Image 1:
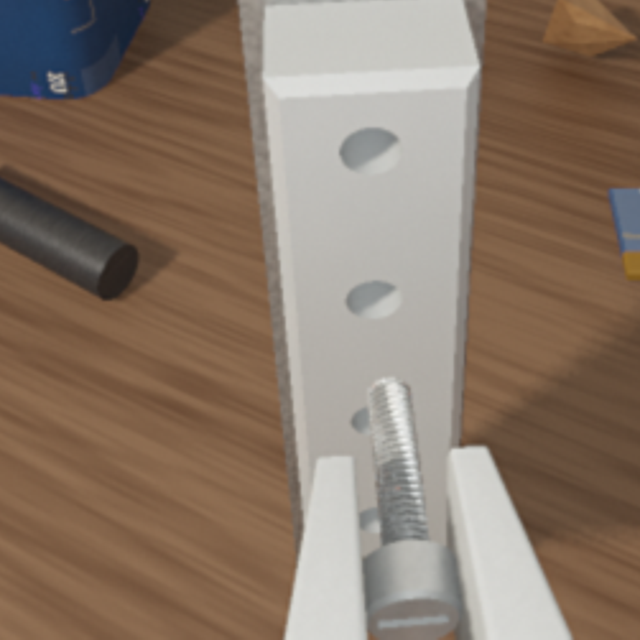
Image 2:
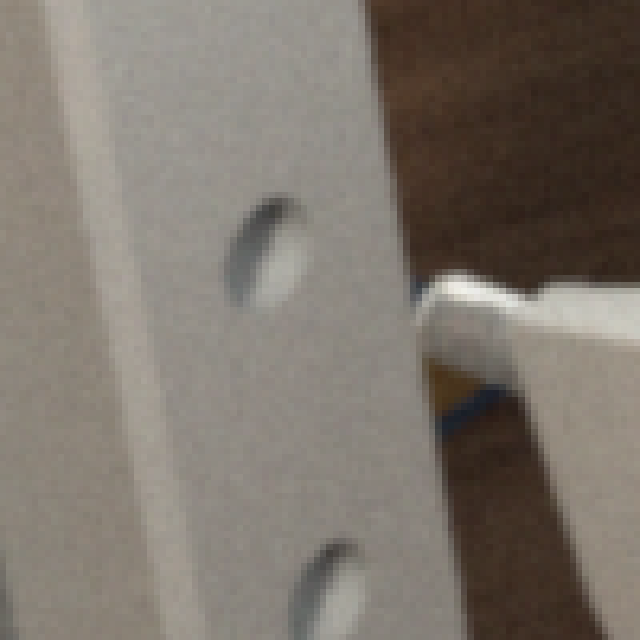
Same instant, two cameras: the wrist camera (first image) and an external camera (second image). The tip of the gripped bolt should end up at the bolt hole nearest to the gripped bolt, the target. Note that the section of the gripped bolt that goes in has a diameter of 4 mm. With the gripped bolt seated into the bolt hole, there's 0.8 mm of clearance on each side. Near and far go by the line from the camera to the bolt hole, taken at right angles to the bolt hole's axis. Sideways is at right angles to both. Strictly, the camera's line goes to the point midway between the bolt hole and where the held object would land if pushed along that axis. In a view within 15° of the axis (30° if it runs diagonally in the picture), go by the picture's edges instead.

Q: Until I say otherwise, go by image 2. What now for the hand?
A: It's lined up and straight, so guide it straight in.
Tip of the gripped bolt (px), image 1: (388, 390)
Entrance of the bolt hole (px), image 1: (373, 300)
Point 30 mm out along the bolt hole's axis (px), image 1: (404, 629)
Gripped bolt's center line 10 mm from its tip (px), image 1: (400, 498)
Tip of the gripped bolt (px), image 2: (442, 314)
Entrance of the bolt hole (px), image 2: (267, 255)
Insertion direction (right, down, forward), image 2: [-0.82, -0.19, 0.55]
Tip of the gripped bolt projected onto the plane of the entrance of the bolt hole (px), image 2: (277, 250)
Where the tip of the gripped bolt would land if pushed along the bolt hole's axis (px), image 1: (380, 300)
